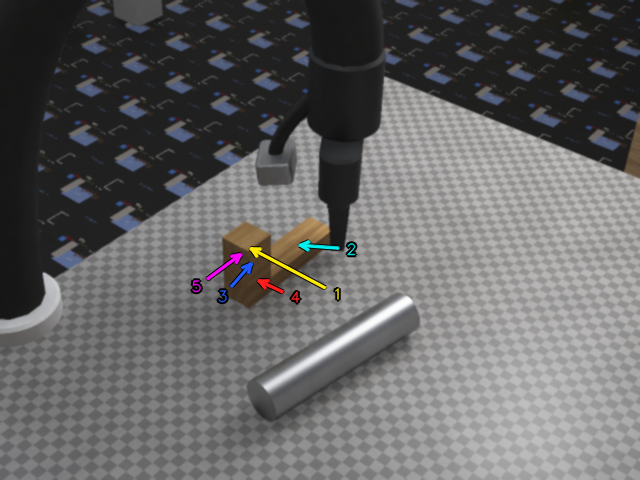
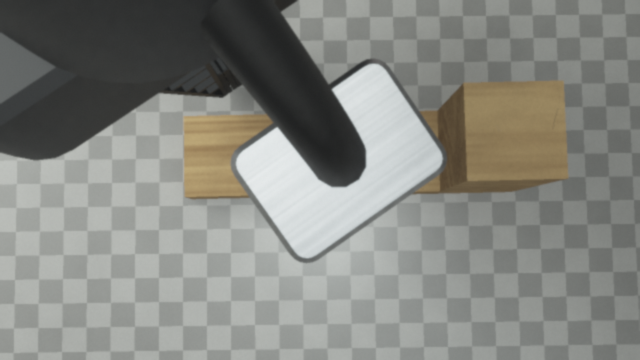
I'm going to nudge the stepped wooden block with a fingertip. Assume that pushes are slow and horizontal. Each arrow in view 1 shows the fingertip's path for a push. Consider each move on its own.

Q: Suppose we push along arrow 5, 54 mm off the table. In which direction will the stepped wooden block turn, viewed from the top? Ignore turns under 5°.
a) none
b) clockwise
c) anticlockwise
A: a

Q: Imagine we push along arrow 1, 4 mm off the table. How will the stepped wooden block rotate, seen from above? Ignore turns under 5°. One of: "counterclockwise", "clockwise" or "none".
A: counterclockwise
